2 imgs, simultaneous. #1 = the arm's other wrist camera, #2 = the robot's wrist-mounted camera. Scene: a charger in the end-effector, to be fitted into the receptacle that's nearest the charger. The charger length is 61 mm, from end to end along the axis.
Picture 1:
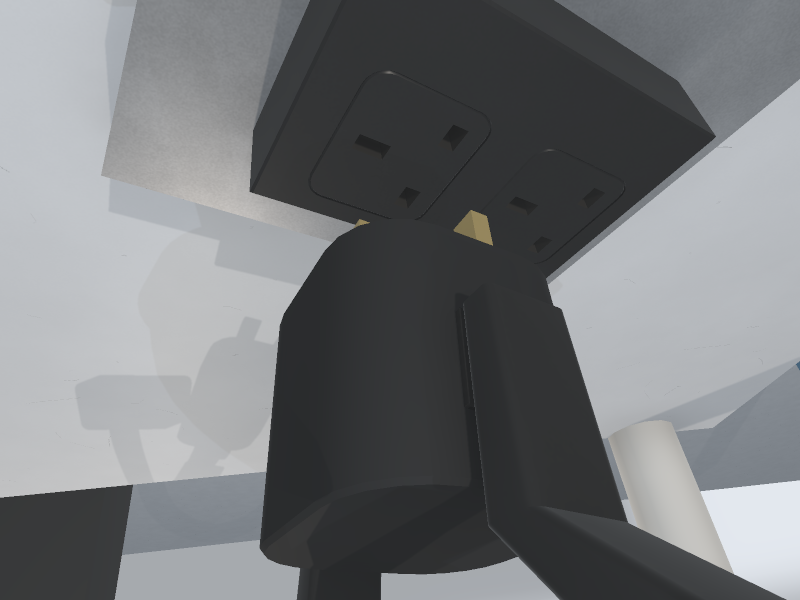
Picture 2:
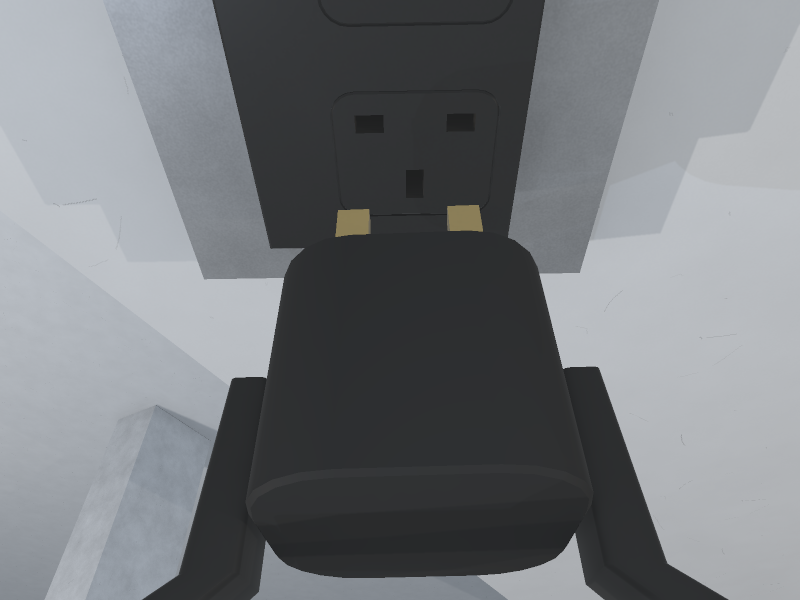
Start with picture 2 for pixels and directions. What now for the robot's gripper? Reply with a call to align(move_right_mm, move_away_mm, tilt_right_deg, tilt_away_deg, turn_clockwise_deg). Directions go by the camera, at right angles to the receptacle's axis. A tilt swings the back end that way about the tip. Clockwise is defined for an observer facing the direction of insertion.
align(2.1, -3.5, 0, -4, 1)
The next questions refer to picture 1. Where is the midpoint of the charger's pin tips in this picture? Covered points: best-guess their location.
(403, 240)
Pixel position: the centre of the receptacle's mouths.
(397, 157)
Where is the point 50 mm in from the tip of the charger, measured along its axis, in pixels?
(422, 470)
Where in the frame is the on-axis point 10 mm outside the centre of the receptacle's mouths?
(402, 185)
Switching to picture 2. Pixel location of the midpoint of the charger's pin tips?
(409, 247)
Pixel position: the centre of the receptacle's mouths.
(414, 158)
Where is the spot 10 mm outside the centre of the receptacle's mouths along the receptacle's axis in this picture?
(416, 180)
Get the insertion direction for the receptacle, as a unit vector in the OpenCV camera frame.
[-0.01, -0.71, 0.71]
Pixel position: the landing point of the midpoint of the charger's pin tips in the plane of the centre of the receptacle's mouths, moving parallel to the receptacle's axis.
(407, 171)
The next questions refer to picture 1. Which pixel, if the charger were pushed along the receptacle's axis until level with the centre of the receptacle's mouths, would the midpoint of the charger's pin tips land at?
(389, 146)
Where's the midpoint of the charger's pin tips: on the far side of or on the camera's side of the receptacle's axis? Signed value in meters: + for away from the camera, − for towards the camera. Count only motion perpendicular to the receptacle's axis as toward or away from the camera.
-0.0038
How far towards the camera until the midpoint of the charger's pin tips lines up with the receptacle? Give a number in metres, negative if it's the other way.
-0.0038
